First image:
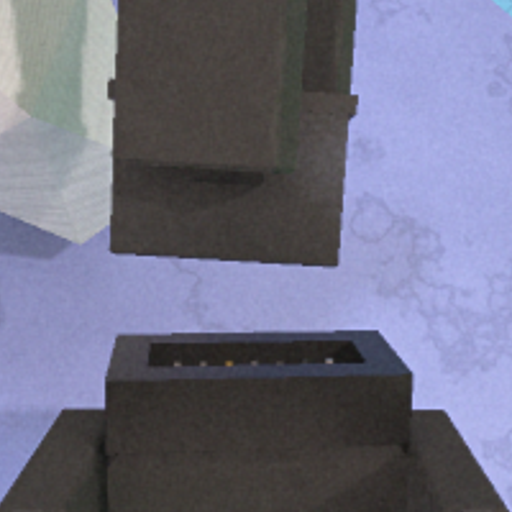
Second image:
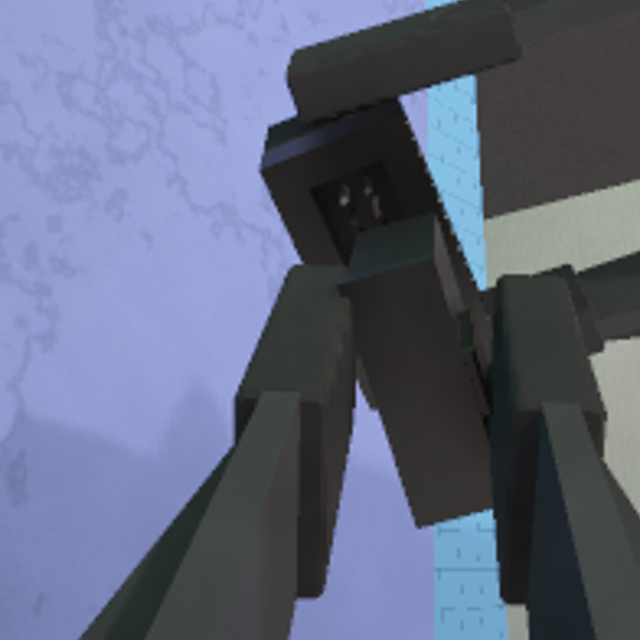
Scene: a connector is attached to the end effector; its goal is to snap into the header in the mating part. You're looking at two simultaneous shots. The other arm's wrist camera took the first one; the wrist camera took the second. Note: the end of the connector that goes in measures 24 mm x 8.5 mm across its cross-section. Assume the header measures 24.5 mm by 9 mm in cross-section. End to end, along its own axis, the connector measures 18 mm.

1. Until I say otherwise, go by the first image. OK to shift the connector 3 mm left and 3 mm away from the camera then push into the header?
Not yet. That move goes the wrong way. Swing the connector's tail end 3 degrees left and 6 degrees towards the camera, pivoting on its leading end. Turn it 6 degrees counterclockwise, as seen from its tail end. Move the connector 3 mm right and 3 mm away from the camera. Then push it straight in.
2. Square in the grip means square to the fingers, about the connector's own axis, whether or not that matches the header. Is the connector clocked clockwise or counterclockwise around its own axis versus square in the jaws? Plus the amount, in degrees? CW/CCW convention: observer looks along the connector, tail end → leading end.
19 degrees counterclockwise
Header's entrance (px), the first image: (255, 352)
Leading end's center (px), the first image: (226, 257)
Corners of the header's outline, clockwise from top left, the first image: (150, 343), (351, 340), (367, 362), (147, 367)
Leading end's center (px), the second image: (428, 323)
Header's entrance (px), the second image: (386, 266)
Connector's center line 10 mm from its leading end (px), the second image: (426, 362)
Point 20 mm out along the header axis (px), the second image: (397, 336)
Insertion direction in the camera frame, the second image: [-0.14, -0.25, 0.96]
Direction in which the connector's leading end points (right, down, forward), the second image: [-0.03, -0.23, 0.97]
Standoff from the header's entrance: 12 mm
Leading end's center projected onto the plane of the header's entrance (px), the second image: (418, 283)
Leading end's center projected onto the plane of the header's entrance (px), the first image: (225, 360)
